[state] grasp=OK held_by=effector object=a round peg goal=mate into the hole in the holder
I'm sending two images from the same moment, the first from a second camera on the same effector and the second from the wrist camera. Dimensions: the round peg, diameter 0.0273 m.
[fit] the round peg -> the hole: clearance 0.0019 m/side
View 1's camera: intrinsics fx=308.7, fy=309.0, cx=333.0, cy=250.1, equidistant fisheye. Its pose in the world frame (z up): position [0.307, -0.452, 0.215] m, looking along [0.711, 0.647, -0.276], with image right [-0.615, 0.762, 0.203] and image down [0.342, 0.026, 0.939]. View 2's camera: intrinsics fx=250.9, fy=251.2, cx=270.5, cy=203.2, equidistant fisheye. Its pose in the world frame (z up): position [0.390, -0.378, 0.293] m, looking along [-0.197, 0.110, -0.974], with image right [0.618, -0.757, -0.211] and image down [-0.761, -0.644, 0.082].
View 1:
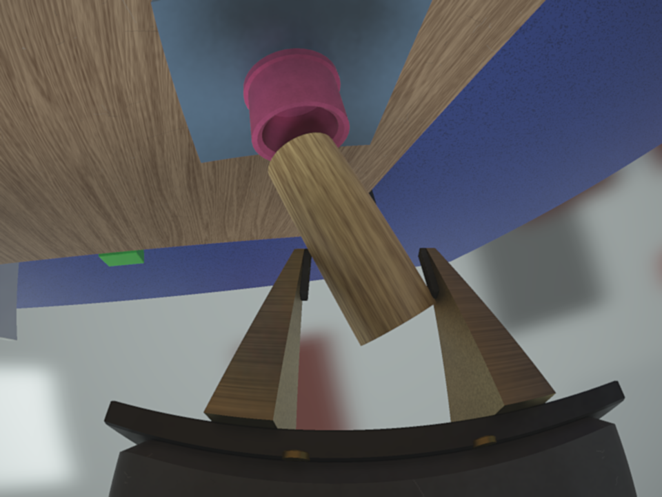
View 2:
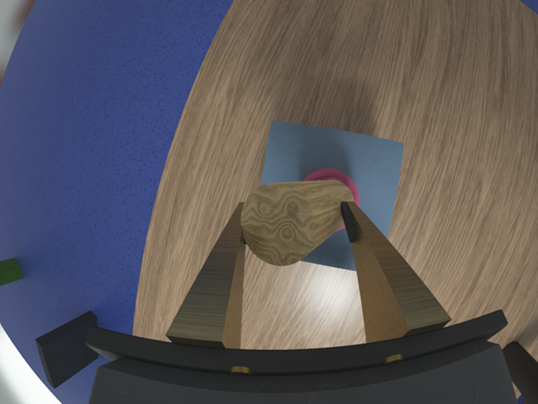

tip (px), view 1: (301, 159)
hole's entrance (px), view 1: (301, 136)
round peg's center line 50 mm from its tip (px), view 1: (369, 274)
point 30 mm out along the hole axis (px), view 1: (314, 202)
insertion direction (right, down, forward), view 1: [-0.20, -0.94, 0.28]
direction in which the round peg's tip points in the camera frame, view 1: [-0.47, -0.84, 0.28]
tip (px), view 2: (331, 203)
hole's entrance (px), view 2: (328, 200)
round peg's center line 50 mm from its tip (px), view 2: (297, 217)
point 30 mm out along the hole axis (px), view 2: (329, 205)
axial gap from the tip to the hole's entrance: 12 mm
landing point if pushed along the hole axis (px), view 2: (330, 202)
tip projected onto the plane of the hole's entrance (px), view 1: (297, 135)
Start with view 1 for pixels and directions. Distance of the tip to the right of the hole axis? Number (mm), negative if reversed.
-2
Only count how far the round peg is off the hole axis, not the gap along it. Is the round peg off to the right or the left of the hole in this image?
The left
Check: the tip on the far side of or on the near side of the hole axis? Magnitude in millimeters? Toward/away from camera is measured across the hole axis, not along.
near side, 1 mm
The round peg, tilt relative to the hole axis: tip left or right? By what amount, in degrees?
left, 17°
